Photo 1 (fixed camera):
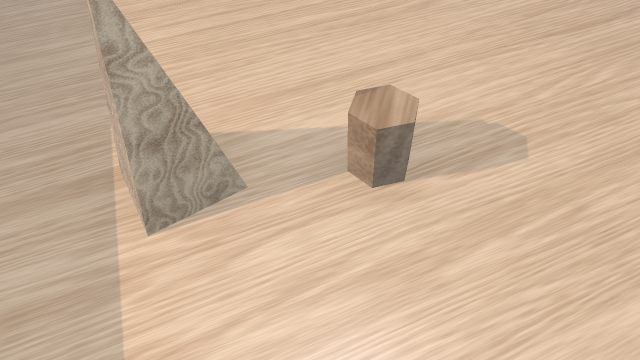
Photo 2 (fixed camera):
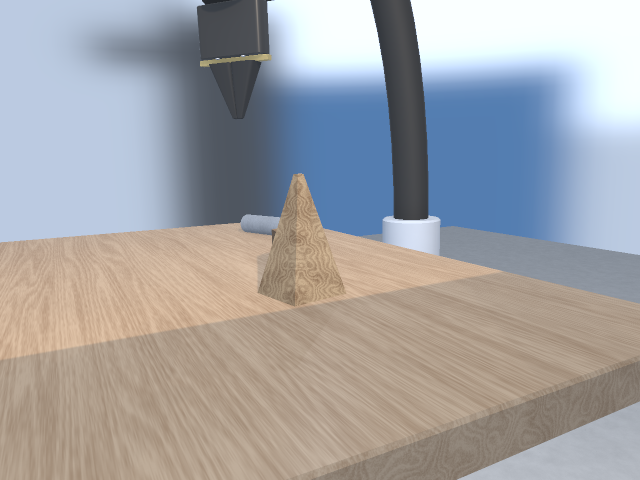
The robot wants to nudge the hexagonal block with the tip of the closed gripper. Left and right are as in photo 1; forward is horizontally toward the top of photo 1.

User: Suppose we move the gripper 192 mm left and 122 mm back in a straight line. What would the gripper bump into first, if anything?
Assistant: Nothing
